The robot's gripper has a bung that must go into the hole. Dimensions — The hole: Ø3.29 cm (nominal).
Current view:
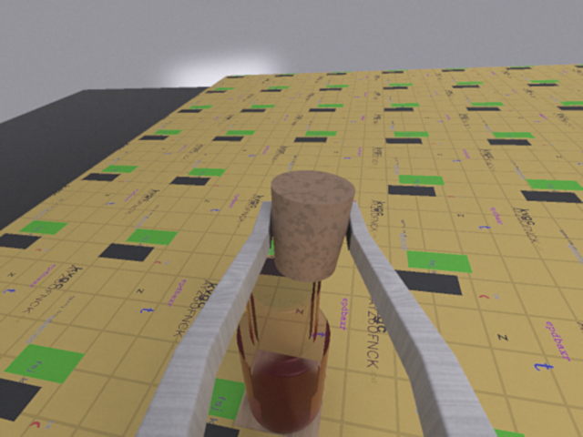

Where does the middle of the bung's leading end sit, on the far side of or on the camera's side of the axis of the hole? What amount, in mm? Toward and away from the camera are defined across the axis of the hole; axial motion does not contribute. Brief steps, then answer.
Leading end at [305, 262], hole at [282, 279]
Gap along the axis ≈ 12.1 mm
Pushed straight in, it lands at [304, 279]
Its miss has a component of 0.4 px away from the camera
Scale that way ≈ 1.55 px/mm
Offset = 0.4 / 1.55 = 0.3 mm
Answer: far side, 0.3 mm
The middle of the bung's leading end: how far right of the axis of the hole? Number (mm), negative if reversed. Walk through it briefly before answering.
Leading end at [305, 262], hole at [282, 279]
Gap along the axis ≈ 12.1 mm
Pushed straight in, it lands at [304, 279]
Its miss has a component of 22.6 px right
Scale that way ≈ 2.04 px/mm
Offset = 22.6 / 2.04 = 11.1 mm
Answer: 11.1
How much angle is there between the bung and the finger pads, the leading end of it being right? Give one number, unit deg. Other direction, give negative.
-3
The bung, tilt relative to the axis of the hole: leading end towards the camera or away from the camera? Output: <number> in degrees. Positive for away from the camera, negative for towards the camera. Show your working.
Leading end at [305, 262]
30 mm back along its center line: [311, 204]
If it were straight, that would be at [307, 210]
The difference has a component of 6.0 px away from the camera
At about 1.4 px/mm, that's 6.0 / 1.4 = 4.3 mm
Its rear end leans asin(4.3 / 30) = 8° that way, so its leading end points towards the camera
Answer: -8
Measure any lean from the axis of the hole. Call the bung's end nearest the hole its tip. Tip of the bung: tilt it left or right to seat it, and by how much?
Right by 3°
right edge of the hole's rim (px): [315, 280]
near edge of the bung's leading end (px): [306, 282]
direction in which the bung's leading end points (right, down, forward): [-0.06, 0.87, 0.49]
